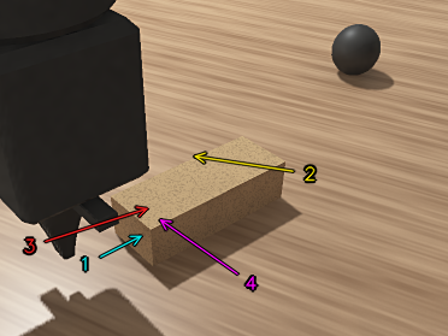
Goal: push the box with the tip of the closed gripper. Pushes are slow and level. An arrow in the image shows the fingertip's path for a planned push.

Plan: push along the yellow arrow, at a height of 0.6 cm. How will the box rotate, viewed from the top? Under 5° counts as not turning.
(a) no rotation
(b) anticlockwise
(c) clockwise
b
